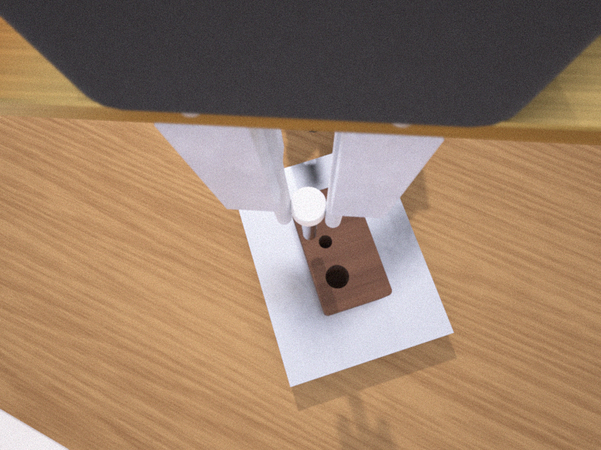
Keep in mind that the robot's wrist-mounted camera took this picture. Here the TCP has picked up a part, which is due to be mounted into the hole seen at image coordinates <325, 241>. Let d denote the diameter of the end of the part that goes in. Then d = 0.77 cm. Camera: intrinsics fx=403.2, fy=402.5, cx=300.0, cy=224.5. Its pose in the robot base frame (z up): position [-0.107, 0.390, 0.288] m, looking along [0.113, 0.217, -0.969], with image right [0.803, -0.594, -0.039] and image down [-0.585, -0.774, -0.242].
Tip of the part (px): (309, 233)
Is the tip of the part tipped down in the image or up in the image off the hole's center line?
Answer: Up
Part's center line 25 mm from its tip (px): (309, 224)
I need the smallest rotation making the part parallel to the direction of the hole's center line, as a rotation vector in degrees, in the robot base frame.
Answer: [-2, 1, 0]
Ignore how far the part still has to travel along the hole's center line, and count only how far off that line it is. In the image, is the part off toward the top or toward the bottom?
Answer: Top
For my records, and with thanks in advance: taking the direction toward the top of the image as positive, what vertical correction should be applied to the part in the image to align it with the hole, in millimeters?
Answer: -1.6 mm
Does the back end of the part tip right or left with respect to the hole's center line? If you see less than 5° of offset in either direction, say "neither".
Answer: neither
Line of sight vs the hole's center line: 11.7°
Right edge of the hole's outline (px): (332, 241)
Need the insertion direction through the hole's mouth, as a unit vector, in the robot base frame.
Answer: [0.00, 0.00, -1.00]
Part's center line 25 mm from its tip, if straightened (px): (308, 222)
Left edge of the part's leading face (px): (303, 233)
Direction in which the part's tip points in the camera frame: [0.03, 0.20, 0.98]
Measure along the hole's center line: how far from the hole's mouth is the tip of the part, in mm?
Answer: Unclear when looking along the axis: roughly 10 to 35 mm. A side view would settle it.
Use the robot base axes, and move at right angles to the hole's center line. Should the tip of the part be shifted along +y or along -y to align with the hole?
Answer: -y
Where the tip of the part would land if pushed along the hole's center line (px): (310, 239)
